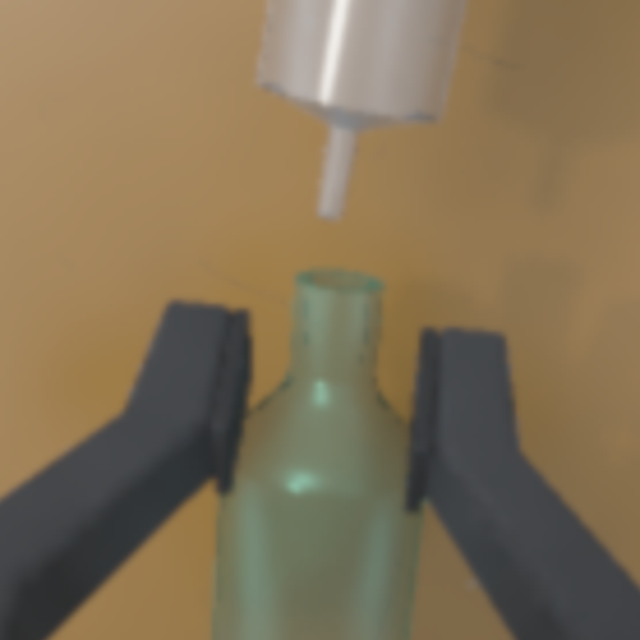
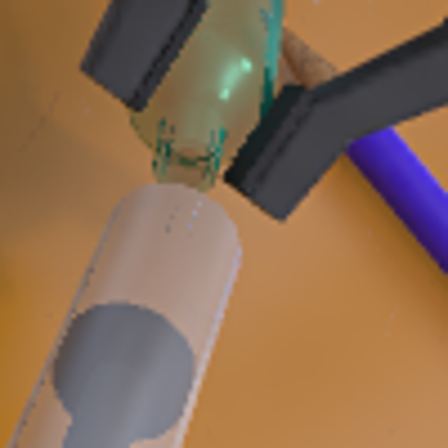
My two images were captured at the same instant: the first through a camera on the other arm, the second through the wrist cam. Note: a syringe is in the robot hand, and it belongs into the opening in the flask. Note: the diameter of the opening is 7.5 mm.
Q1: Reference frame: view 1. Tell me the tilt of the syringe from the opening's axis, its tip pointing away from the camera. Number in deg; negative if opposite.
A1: -3
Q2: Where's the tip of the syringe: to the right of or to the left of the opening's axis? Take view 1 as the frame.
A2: Left
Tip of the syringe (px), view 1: x=328, y=216
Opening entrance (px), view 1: x=339, y=280
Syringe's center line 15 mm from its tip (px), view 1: x=352, y=87
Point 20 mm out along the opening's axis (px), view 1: x=353, y=111
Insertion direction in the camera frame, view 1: [-0.09, 0.92, 0.37]
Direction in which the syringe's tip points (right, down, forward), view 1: [-0.19, 0.93, 0.32]
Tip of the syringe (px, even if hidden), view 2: x=190, y=200
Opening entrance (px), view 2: x=185, y=168
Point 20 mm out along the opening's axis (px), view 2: x=172, y=239
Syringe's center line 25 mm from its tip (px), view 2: x=156, y=290
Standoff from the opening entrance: 7.6 mm
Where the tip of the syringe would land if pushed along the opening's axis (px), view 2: x=195, y=174
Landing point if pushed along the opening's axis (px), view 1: x=324, y=279
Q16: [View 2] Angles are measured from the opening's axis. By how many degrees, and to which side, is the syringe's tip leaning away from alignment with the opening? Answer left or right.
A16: 6 degrees, right
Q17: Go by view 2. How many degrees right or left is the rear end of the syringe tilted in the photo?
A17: 6° left.
